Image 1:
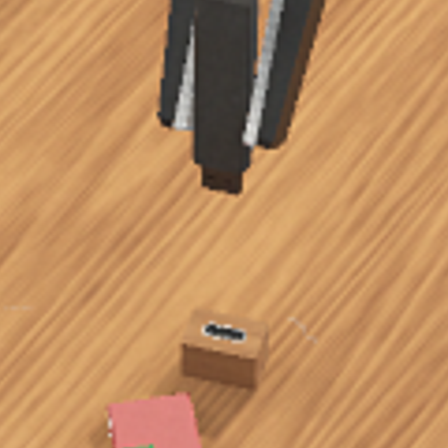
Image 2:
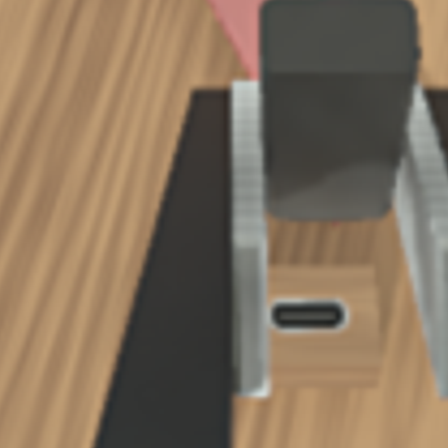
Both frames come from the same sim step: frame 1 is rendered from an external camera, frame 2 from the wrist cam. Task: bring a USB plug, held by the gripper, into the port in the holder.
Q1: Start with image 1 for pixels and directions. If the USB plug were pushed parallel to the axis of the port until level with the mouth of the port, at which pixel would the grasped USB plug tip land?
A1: [224, 327]

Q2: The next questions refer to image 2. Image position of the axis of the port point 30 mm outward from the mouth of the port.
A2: [315, 228]

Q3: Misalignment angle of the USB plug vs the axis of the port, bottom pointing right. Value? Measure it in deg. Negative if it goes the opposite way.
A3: 1

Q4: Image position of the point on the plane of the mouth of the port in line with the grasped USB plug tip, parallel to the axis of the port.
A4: [312, 328]

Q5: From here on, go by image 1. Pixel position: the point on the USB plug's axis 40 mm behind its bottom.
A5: [226, 24]

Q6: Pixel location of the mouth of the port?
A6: [224, 332]

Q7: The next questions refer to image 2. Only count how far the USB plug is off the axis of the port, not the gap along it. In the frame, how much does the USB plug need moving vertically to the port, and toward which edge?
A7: 1.4 mm, toward the top edge

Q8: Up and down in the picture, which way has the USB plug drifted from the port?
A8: Down

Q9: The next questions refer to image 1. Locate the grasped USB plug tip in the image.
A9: [221, 188]

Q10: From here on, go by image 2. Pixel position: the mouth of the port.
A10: [307, 314]

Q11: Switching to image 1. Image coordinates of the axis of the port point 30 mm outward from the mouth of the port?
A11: [222, 231]

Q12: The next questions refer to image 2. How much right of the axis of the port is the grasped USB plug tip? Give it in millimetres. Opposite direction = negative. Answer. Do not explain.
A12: 0.5

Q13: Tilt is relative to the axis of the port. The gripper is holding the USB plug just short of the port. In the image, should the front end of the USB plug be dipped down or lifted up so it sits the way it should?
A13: down

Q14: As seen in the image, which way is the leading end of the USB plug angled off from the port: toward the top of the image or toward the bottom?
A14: top

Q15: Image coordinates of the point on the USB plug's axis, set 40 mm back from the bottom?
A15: [336, 68]

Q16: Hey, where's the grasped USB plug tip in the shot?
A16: [325, 208]

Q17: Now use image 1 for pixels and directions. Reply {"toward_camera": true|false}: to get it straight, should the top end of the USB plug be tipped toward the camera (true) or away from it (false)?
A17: {"toward_camera": true}
